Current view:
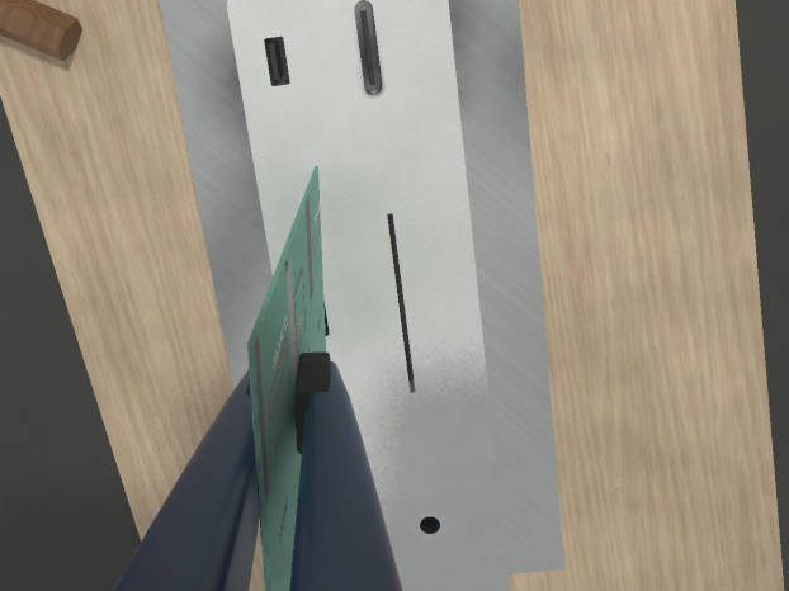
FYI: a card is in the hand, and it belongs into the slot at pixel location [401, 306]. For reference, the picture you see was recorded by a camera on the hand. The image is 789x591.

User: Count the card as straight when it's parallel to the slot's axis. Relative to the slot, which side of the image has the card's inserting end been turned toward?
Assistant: Right
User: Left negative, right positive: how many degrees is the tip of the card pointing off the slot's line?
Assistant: 3.1°
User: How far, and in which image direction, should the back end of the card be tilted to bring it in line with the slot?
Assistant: 3.1° to the right
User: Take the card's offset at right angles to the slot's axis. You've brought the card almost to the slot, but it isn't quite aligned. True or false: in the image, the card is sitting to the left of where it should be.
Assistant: True
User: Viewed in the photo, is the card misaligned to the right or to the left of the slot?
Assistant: Left
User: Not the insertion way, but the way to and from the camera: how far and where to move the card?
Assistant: 15.8 mm farther from the camera
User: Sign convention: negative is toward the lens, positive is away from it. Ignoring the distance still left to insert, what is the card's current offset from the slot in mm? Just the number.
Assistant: -15.8
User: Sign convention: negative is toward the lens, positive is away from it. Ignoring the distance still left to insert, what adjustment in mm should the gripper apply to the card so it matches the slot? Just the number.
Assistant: 15.8
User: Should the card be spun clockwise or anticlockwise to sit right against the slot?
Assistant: anticlockwise
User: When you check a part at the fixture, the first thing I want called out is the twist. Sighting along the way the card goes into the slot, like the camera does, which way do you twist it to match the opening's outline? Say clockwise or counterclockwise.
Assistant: counterclockwise
